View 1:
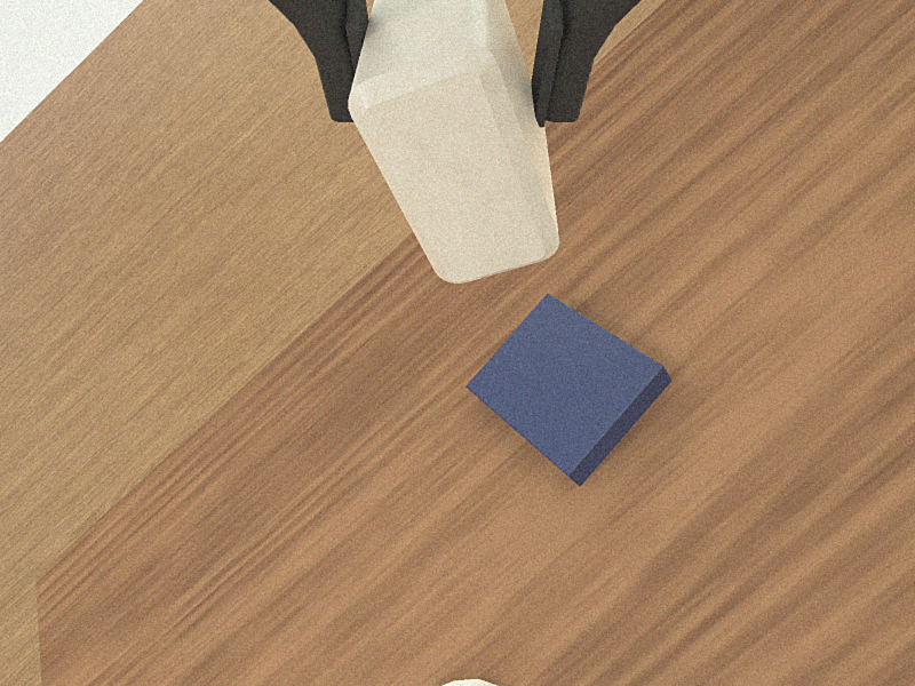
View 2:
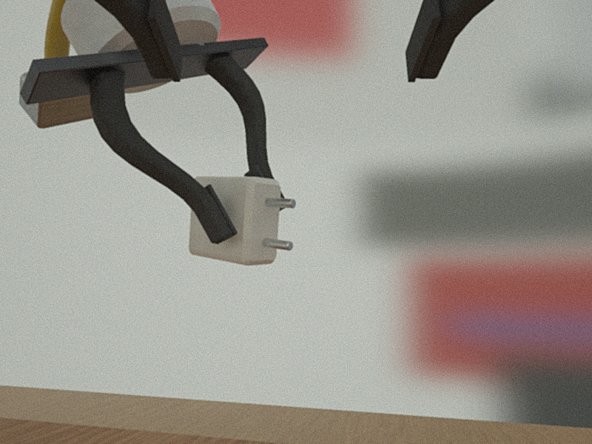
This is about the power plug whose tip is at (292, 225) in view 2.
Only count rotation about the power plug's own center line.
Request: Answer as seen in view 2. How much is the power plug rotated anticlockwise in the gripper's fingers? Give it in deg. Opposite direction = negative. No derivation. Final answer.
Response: -22
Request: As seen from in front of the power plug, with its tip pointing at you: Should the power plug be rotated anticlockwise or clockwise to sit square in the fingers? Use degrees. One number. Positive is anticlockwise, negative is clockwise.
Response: 22
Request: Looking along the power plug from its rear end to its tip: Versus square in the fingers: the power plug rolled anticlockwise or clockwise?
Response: Anticlockwise
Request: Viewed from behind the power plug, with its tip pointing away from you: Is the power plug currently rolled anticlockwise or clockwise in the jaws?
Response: Anticlockwise
